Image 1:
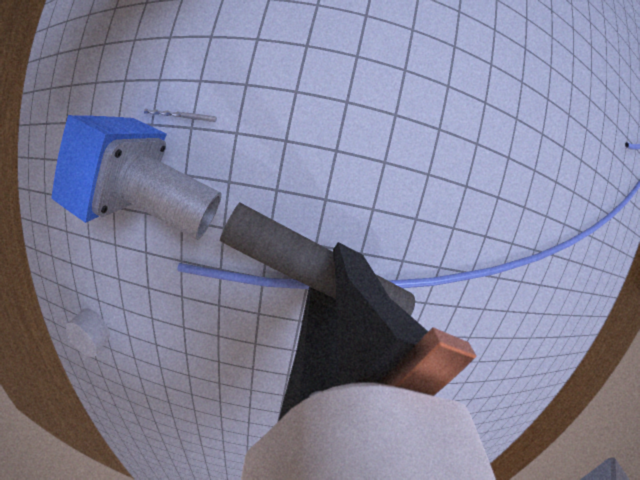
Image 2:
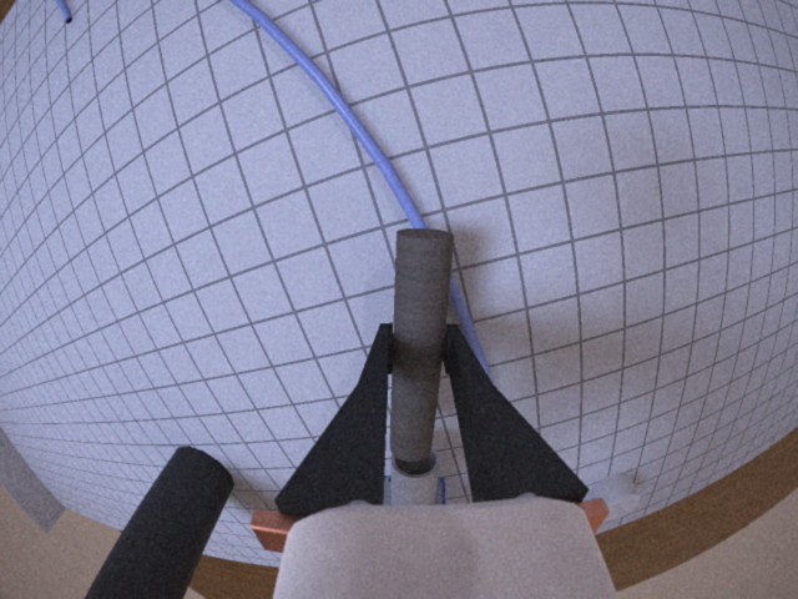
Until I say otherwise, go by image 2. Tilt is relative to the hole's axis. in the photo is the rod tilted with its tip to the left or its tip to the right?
left
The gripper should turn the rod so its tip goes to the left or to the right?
So the tip goes to the right.
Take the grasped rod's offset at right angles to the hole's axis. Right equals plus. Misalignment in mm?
-3 mm
